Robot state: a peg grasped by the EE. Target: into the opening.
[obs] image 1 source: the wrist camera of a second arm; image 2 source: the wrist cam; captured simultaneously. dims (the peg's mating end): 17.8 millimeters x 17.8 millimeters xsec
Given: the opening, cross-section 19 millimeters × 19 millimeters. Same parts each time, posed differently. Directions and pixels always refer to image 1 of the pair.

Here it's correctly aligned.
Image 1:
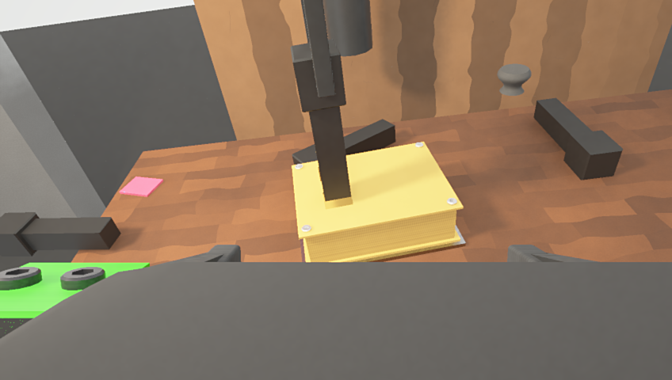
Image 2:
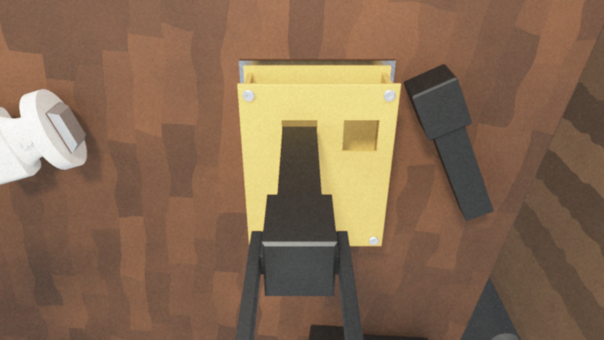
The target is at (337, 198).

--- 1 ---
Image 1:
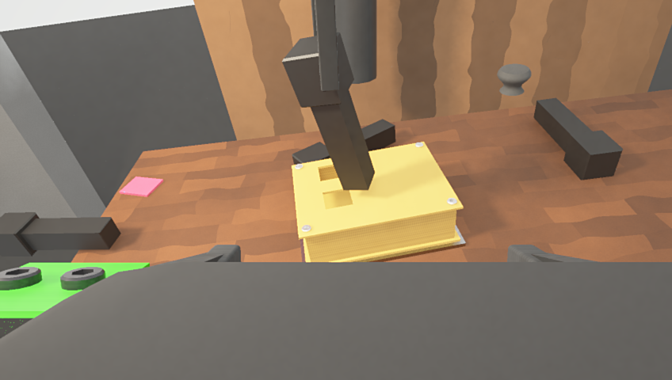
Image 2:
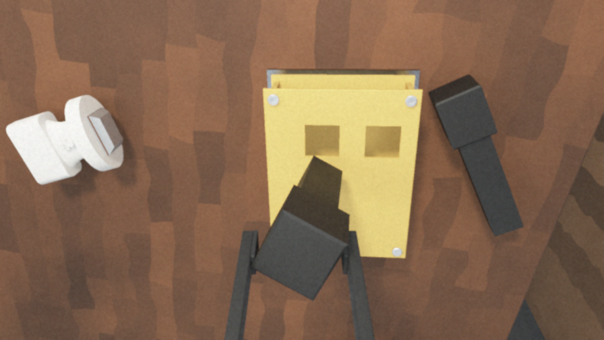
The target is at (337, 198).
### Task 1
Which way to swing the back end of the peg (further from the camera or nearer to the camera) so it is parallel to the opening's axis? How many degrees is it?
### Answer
2.4° further
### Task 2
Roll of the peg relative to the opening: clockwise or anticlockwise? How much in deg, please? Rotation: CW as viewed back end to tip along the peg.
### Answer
27.6° clockwise
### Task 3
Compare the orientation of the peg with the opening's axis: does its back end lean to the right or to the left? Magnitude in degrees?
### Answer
10.4° left
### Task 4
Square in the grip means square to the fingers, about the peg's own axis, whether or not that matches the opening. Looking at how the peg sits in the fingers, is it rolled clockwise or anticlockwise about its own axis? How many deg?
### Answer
27.7° clockwise
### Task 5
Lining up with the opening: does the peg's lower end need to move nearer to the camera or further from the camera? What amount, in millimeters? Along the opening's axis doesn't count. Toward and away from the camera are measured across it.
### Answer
0.9 mm nearer

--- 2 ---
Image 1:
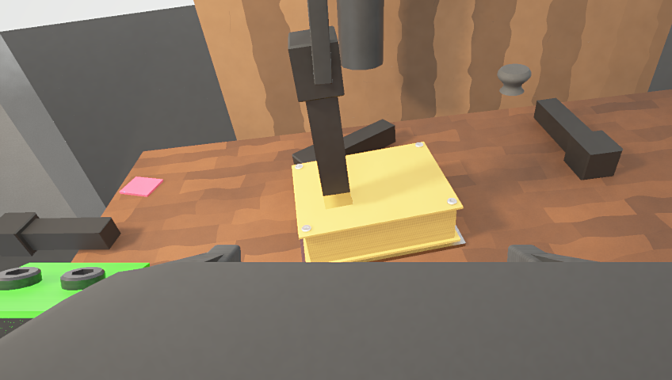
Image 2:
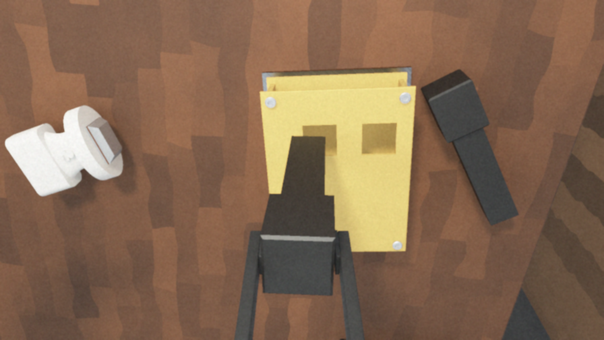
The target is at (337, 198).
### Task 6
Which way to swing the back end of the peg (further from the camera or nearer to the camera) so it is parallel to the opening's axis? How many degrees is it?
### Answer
0.0°
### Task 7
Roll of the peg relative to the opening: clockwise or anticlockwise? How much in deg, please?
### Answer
3.1° clockwise
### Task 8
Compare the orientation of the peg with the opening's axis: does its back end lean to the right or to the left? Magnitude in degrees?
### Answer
0.0°
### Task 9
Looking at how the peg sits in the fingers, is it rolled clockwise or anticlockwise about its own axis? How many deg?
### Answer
0.1° clockwise
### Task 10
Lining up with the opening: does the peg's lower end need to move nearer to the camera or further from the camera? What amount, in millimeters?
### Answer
6.0 mm further

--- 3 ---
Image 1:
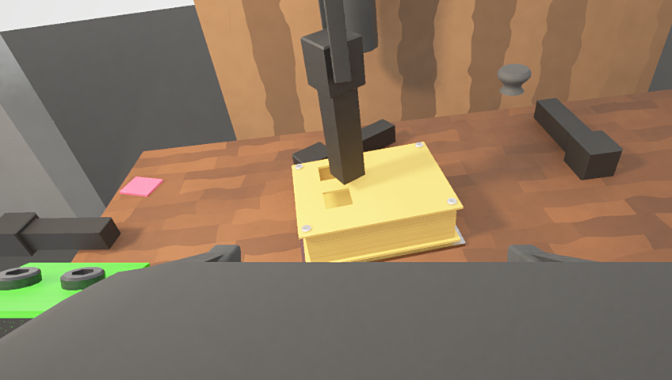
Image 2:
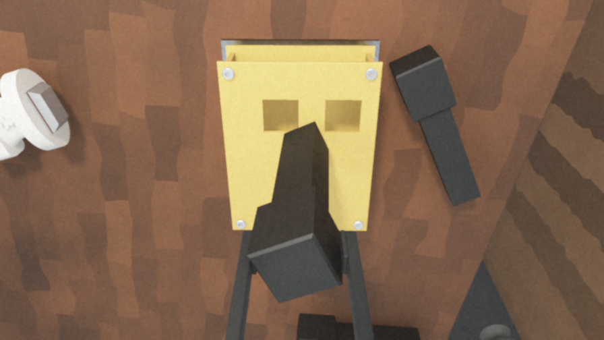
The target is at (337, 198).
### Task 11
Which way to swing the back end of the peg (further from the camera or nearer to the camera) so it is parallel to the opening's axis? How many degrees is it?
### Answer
2.3° further
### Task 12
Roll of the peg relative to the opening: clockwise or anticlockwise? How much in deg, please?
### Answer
25.2° anticlockwise
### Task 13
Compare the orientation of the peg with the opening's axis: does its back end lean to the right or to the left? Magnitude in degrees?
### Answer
0.3° right
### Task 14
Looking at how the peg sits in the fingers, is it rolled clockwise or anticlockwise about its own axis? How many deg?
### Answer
25.2° anticlockwise
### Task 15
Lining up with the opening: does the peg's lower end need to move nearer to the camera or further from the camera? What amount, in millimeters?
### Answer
14.4 mm nearer
